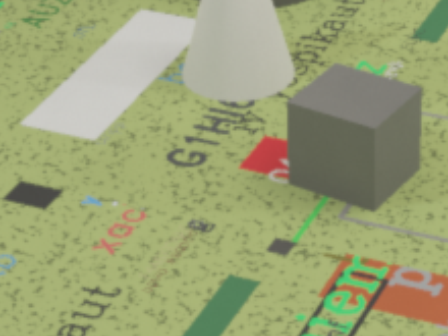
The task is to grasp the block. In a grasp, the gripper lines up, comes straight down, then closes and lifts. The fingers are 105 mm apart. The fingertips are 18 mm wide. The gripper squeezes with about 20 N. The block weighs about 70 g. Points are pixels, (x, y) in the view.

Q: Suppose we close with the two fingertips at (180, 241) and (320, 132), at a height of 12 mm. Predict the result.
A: A finger hits the block on the way in.
